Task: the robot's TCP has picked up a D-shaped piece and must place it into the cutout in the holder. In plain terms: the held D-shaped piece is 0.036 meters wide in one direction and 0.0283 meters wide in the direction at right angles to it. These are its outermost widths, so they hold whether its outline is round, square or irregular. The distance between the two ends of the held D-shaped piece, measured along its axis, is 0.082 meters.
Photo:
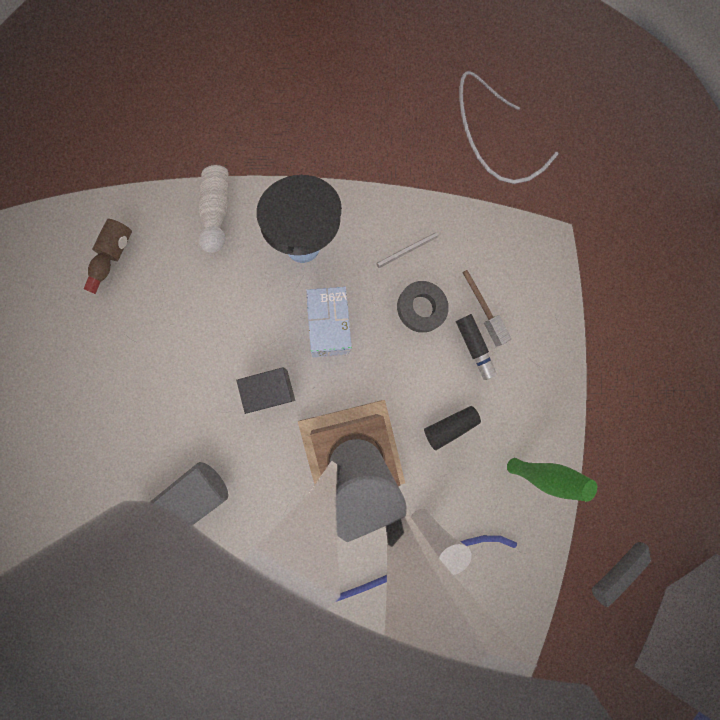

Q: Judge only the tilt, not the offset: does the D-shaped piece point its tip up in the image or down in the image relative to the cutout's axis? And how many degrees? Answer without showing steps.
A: up, 4 deg
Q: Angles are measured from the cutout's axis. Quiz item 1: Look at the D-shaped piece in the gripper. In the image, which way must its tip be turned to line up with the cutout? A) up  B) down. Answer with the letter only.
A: B
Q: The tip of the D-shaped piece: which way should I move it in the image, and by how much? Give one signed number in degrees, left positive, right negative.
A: 2°
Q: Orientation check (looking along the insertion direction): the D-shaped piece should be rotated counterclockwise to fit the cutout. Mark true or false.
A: False
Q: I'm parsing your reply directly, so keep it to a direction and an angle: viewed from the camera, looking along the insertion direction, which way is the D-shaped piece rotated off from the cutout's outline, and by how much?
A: counterclockwise 11°
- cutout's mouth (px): (356, 461)
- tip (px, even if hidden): (356, 464)
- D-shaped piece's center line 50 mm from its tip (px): (361, 489)
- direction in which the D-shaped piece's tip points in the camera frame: [-0.08, 0.04, 1.00]
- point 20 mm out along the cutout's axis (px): (359, 467)
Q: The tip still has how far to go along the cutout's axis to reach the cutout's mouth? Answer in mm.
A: Hard to tell when looking along the axis: about 0 to 6 mm. A look from the side would help.
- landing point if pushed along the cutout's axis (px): (356, 464)
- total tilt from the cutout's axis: 5 deg
